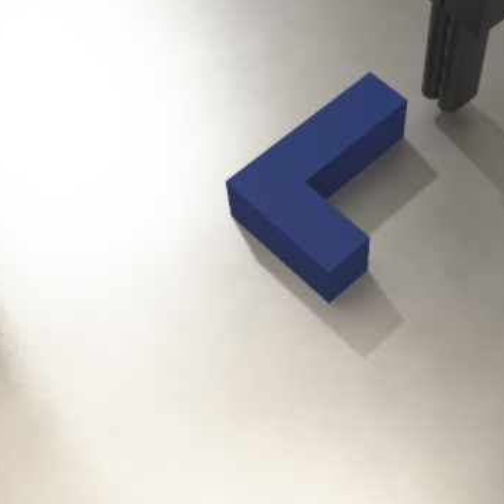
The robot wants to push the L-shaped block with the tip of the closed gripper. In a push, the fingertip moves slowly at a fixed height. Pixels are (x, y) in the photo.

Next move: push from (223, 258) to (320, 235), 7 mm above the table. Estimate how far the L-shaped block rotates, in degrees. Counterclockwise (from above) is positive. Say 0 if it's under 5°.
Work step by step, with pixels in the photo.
In the photo, it goes mostly right.
The center of mass is at (318, 182). Projected to the push's height, it's at (318, 190).
The push's line passes below the center of mass.
Pushing right, below the center of mass, turns it counterclockwise.
Answer: 17
